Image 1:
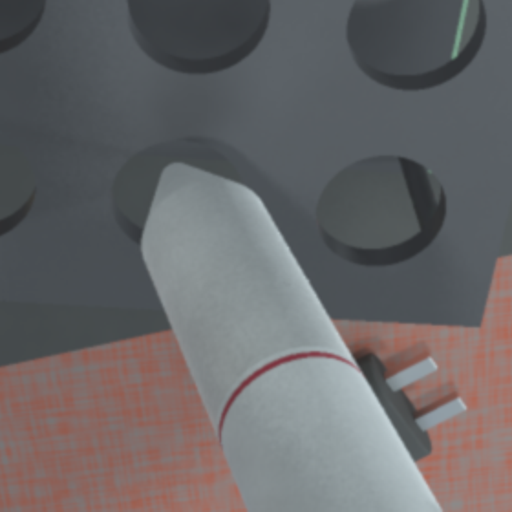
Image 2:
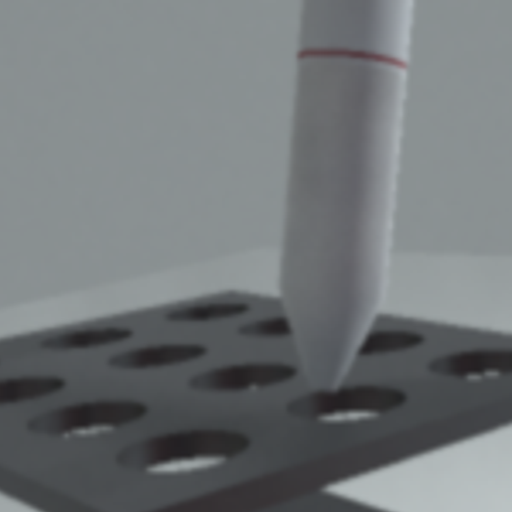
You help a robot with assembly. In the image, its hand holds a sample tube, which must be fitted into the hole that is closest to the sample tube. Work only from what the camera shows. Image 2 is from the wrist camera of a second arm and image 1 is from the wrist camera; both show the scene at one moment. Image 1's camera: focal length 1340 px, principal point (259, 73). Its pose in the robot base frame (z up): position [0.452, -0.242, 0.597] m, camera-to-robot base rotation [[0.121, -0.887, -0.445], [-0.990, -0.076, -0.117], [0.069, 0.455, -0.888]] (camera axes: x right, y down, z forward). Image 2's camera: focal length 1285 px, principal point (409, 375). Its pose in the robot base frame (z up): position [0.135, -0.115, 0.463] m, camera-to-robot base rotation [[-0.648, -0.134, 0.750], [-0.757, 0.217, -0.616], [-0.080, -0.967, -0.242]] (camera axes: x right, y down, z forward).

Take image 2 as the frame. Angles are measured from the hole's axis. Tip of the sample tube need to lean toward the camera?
No
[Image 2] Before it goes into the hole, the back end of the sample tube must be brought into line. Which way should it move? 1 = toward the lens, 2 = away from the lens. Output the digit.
1
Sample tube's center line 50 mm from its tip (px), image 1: (266, 358)
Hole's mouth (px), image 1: (177, 198)
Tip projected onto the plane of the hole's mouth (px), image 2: (324, 398)
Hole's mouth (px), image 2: (346, 402)
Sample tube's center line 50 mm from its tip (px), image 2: (346, 129)
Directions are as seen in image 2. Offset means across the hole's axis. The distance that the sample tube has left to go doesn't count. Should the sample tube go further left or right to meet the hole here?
right
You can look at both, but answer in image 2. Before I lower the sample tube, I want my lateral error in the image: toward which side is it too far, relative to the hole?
The left.
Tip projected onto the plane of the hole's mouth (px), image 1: (175, 169)
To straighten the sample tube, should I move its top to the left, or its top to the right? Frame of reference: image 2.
Top to the left
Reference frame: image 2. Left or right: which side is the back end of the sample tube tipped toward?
Right
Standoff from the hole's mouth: 2 mm
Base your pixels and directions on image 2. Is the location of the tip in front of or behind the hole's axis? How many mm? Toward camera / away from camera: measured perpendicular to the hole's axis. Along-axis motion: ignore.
Behind, 4 mm
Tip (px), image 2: (323, 388)
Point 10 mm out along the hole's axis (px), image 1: (178, 231)
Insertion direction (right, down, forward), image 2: [0.08, 0.97, 0.24]
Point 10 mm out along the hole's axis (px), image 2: (341, 351)
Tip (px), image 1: (175, 175)
